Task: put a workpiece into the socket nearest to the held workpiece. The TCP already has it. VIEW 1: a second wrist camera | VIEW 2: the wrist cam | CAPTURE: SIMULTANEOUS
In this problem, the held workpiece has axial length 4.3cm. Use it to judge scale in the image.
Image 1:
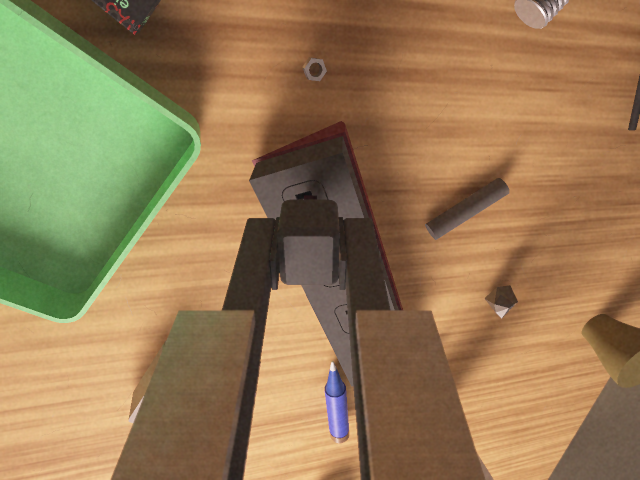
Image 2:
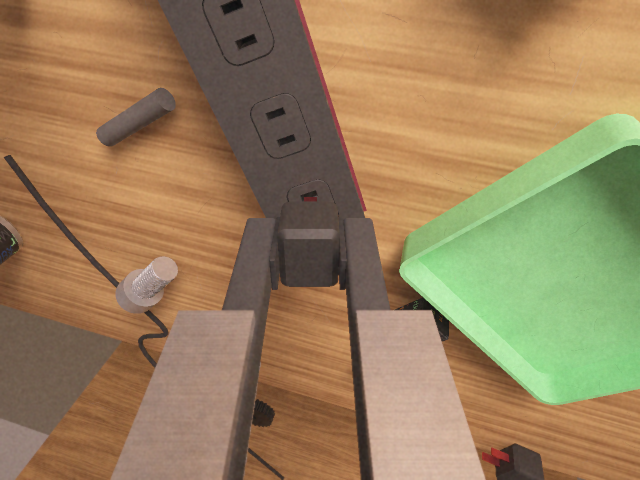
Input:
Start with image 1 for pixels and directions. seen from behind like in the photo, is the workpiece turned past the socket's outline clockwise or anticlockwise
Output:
clockwise
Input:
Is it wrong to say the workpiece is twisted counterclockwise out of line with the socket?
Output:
Yes
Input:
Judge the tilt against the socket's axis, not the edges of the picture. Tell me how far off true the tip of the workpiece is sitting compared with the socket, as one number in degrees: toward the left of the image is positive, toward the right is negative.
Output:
3°
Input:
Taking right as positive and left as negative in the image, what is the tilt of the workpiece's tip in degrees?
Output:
-3°
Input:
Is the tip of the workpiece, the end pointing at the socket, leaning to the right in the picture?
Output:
No
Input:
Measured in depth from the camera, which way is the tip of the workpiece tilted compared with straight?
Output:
Away from the camera
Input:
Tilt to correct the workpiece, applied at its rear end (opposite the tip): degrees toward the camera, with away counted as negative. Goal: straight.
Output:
-2°
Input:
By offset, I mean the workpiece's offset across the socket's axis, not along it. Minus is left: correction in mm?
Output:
-1 mm
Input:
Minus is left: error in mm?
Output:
1 mm
